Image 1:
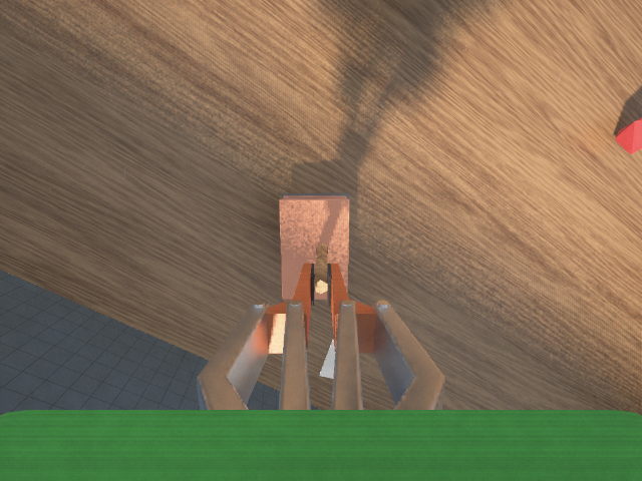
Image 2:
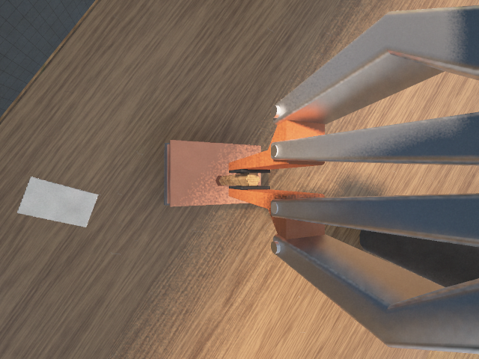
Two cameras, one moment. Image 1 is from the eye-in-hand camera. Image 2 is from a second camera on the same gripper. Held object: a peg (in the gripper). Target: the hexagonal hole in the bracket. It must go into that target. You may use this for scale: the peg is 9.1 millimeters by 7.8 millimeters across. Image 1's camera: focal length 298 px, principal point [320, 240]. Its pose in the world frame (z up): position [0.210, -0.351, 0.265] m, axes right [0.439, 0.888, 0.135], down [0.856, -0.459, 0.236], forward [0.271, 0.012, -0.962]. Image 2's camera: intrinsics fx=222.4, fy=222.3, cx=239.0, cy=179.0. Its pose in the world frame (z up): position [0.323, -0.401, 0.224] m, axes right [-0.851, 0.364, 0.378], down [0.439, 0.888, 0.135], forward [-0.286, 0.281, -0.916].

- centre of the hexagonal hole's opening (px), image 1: [322, 250]
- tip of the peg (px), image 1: [322, 248]
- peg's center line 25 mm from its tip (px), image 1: [321, 259]
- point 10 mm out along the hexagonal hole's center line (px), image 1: [322, 253]
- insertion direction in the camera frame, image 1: [0.00, -0.24, 0.97]
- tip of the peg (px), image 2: [223, 180]
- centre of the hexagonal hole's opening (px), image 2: [221, 180]
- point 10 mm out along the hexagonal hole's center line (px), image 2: [224, 180]
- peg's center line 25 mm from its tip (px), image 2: [232, 180]
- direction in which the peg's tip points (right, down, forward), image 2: [-0.32, 0.02, 0.95]
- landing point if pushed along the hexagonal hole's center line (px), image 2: [223, 180]
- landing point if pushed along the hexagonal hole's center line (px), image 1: [322, 247]

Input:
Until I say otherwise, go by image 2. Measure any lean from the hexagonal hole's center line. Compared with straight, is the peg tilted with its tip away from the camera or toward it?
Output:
It's tilted with its tip away from the camera.

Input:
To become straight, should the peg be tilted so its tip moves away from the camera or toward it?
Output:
It should be tilted so its tip moves toward the camera.

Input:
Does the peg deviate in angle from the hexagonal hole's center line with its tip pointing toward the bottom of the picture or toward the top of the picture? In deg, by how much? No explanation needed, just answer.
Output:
down, 0.9°

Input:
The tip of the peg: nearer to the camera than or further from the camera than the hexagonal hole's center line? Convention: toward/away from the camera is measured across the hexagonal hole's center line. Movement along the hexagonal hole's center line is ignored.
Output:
further

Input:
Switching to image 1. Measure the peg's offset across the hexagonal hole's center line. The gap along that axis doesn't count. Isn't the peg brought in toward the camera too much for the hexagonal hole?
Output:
Yes

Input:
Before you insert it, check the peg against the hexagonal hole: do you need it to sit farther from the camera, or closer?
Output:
Farther
